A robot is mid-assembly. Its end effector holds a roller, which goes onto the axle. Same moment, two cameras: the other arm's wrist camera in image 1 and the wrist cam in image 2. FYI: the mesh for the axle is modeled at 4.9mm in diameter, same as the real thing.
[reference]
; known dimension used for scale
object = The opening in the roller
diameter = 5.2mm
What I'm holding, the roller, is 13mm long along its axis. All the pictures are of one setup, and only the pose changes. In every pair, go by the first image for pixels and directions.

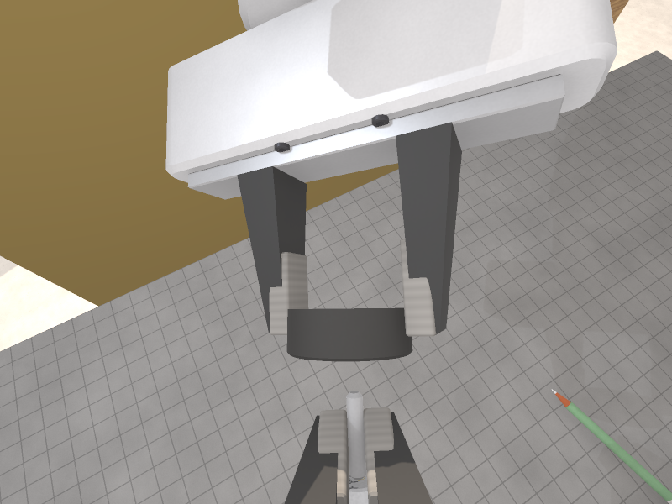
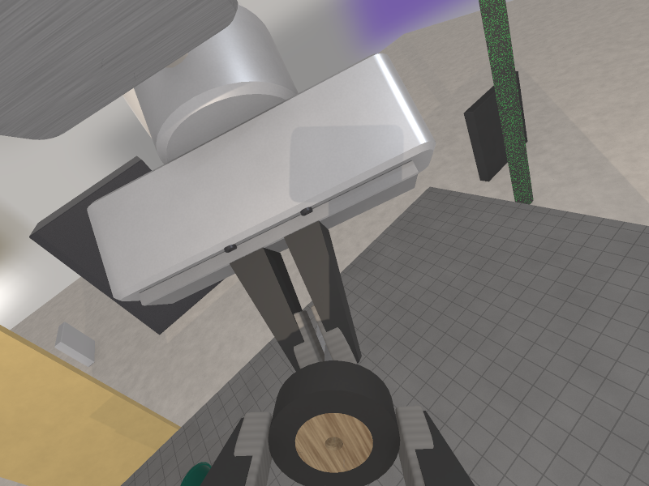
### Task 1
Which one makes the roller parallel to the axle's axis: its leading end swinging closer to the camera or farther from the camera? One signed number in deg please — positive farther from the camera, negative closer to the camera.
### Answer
+2

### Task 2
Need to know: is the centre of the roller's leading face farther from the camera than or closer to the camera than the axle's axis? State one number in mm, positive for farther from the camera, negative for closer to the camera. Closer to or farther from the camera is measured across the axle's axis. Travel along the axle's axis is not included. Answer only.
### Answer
+1

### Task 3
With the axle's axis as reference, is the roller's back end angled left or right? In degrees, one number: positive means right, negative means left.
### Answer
+2
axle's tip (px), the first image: x=354, y=392
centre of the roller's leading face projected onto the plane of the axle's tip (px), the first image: x=351, y=391

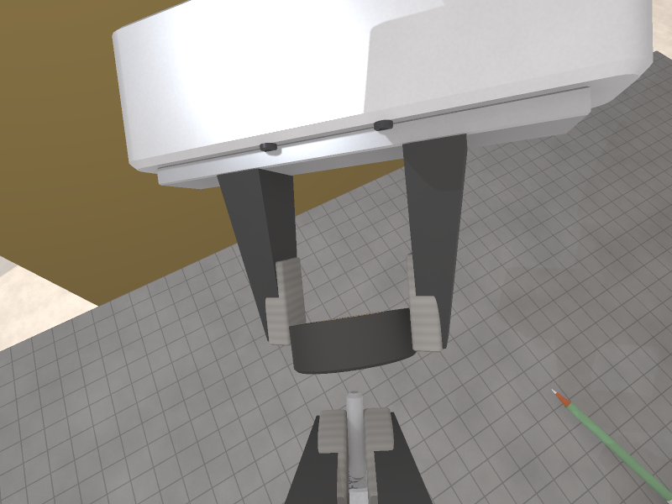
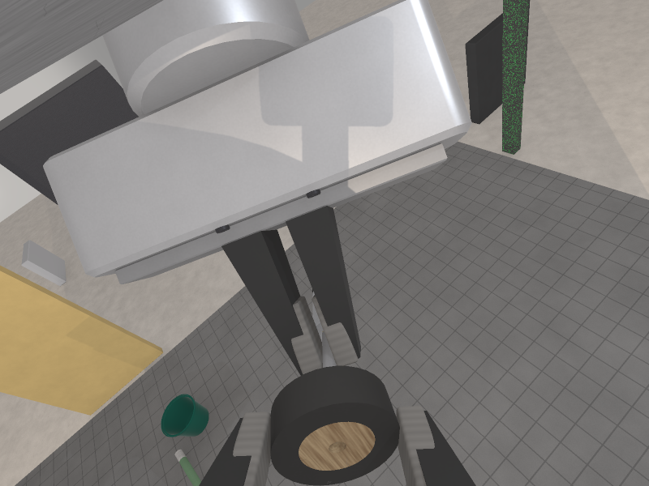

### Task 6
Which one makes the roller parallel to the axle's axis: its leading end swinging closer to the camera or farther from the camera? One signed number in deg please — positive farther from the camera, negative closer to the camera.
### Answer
+3

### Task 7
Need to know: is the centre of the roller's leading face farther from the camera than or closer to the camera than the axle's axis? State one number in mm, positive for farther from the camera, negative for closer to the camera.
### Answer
+2

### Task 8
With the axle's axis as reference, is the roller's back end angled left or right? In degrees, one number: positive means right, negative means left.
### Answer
-6
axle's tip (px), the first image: x=354, y=392
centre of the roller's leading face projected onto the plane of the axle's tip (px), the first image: x=357, y=390
